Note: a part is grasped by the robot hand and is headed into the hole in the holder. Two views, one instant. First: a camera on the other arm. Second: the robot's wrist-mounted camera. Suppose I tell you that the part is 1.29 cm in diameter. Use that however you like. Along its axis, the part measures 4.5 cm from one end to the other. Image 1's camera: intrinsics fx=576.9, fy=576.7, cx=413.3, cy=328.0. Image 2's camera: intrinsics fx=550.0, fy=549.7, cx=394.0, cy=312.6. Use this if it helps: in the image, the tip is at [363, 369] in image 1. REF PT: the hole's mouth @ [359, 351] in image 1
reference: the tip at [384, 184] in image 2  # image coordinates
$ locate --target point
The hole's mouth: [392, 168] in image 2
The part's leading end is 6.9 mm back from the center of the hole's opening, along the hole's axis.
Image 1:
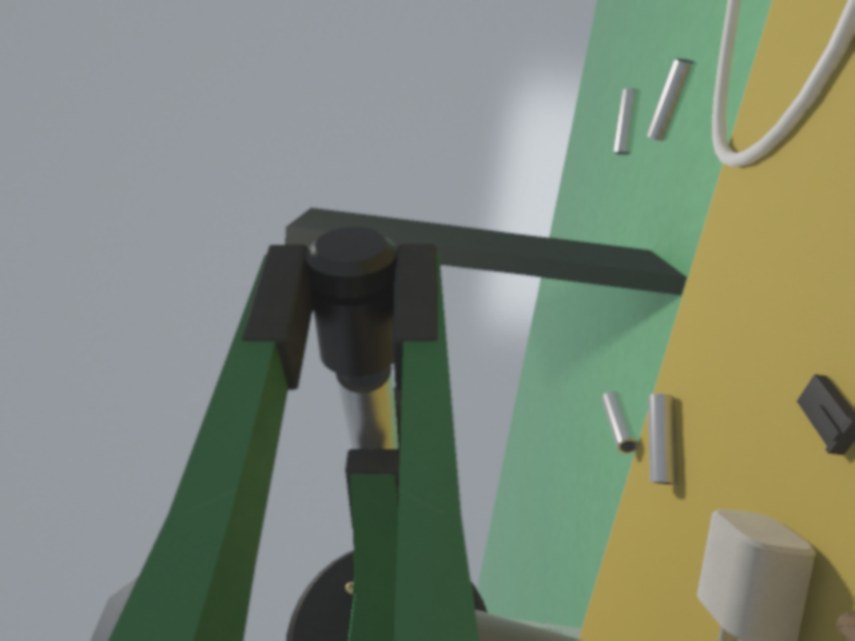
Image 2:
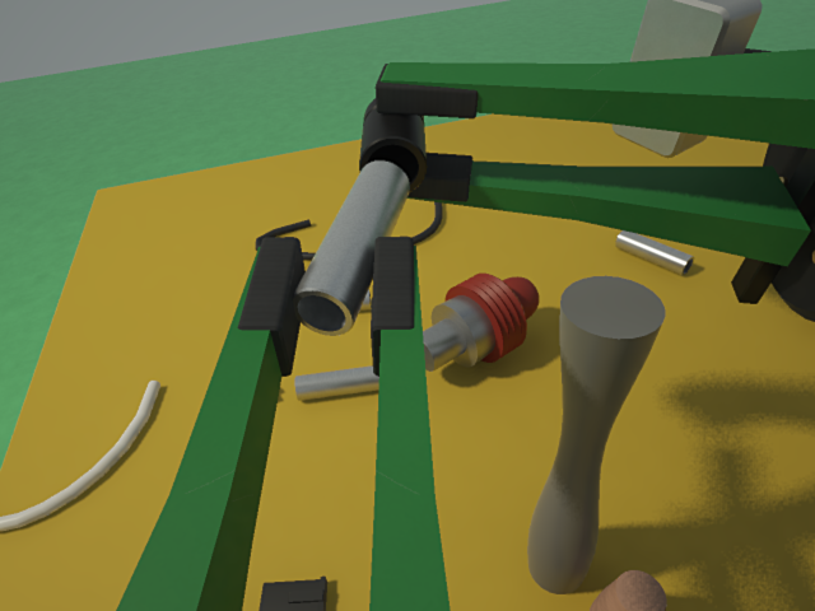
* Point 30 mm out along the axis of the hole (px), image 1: [367, 444]
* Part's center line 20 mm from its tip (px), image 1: [370, 413]
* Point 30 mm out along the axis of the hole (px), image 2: [391, 242]
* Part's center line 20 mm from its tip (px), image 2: [360, 233]
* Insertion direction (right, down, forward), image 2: [0.01, -0.72, 0.69]
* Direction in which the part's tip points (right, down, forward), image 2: [0.25, -0.70, 0.67]
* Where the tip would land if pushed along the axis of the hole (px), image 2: [384, 169]
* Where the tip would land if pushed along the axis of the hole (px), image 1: [361, 345]

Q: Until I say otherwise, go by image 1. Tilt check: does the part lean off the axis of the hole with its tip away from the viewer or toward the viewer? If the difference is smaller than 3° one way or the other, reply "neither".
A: Toward

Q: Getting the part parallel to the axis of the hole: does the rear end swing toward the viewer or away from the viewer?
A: Toward

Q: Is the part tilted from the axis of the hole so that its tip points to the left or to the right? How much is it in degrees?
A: Left, 2°

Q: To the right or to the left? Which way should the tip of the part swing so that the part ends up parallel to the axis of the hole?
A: Right

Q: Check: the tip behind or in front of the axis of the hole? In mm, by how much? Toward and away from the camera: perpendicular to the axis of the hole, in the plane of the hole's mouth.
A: Behind, 2.0 mm
